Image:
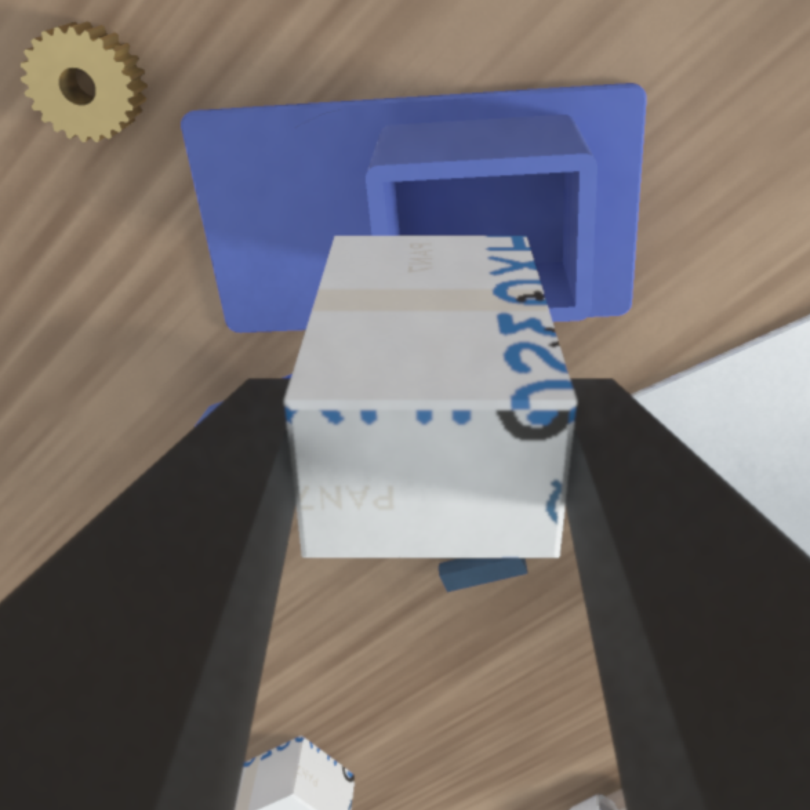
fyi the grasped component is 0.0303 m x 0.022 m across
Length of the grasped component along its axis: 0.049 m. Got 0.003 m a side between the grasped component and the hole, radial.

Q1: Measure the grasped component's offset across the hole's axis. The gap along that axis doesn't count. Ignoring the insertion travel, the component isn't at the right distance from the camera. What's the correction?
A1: Move it farther from the camera.

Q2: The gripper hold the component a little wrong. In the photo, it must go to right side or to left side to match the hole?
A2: Right side

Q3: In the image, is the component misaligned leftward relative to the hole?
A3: Yes

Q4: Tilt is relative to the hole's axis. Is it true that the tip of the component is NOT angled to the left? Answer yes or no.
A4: no

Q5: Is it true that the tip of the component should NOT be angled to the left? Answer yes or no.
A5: yes

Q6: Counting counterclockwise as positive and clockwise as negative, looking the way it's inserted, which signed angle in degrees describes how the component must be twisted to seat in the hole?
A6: 4°

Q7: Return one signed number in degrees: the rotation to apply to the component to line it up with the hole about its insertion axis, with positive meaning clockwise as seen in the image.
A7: -4
